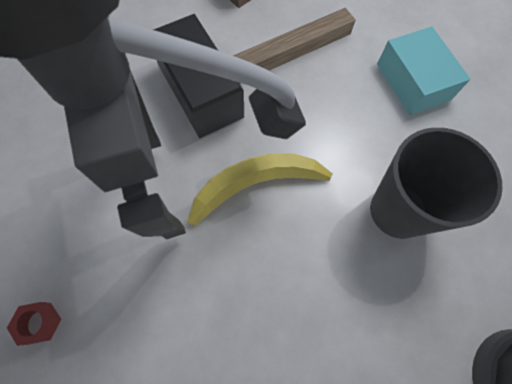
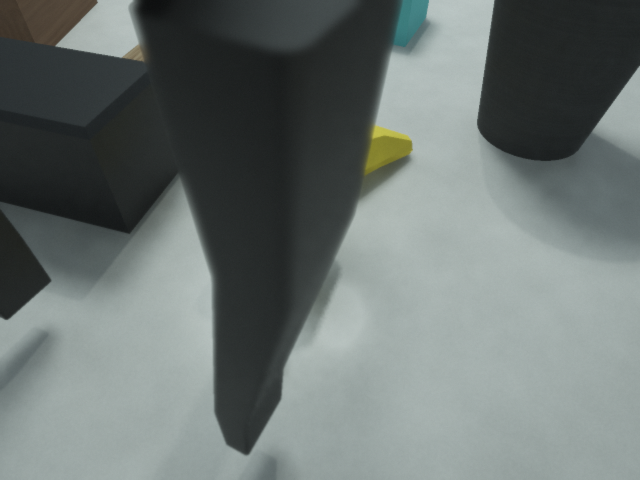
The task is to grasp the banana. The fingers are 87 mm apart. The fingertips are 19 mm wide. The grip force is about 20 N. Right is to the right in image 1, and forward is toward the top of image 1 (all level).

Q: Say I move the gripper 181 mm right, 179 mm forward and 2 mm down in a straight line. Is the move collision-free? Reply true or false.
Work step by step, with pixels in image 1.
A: Path of the gripper's tip: [162, 187] to [334, 44]
Height above the table: 17 mm to 15 mm
After 24 mm, a finger hits the banana at [203, 208].
Answer: false
